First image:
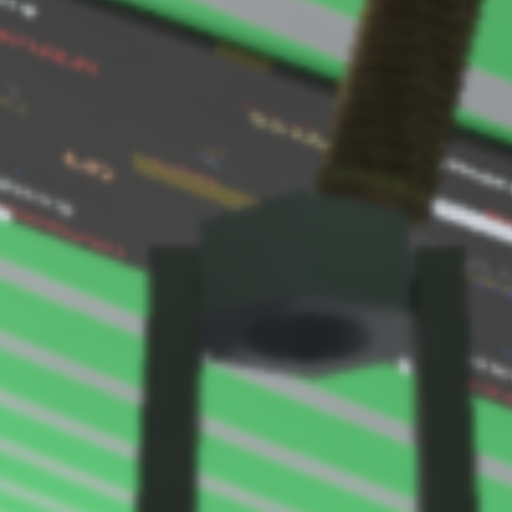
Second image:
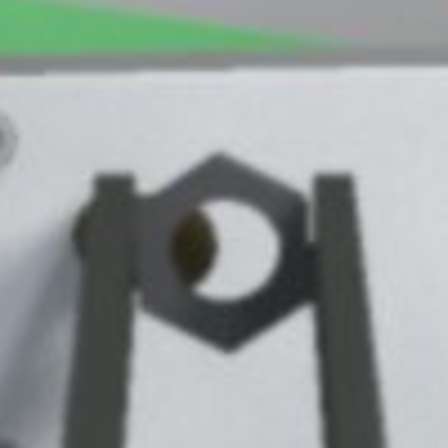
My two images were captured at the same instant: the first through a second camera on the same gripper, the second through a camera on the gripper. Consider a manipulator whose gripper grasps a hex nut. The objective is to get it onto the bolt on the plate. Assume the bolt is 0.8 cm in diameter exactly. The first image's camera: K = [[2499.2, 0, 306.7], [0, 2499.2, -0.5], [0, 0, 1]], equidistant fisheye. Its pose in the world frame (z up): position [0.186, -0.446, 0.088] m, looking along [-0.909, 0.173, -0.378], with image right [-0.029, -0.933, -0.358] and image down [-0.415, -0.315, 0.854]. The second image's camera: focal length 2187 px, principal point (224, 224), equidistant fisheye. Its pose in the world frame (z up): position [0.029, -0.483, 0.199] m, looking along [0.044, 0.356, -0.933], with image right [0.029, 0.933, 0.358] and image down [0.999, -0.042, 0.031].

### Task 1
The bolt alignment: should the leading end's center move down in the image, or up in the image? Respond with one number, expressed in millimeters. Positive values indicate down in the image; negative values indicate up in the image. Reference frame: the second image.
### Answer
0
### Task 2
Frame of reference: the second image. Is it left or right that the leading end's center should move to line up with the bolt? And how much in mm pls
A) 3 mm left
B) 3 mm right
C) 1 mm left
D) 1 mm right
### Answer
A
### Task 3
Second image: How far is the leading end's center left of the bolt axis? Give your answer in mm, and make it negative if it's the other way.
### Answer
-3
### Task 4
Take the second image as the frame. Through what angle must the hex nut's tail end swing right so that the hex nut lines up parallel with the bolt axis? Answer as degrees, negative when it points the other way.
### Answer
14
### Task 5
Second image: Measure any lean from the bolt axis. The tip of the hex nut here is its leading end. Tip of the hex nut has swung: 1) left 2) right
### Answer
2
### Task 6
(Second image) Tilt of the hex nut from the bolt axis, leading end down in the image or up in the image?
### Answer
Up
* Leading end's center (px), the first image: (307, 237)
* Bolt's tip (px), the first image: (372, 204)
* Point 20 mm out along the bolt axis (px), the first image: (293, 508)
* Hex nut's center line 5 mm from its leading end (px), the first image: (307, 311)
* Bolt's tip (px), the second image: (171, 247)
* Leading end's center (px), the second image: (223, 245)
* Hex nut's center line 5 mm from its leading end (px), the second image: (223, 254)
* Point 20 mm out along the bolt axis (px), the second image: (236, 260)
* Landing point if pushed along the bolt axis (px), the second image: (214, 243)
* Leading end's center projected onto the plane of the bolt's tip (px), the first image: (318, 193)
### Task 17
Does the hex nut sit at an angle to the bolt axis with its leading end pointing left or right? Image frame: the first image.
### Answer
Left
